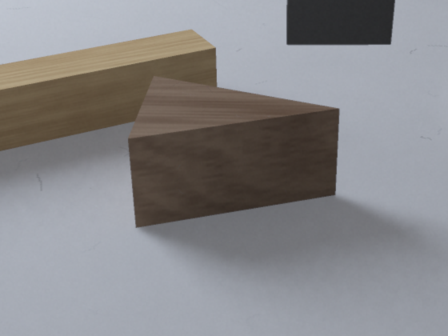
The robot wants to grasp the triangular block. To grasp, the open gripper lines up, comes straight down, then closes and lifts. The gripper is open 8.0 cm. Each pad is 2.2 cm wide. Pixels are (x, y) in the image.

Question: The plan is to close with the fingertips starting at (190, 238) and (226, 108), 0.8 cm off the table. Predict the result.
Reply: It's held firmly, and lifts cleanly.
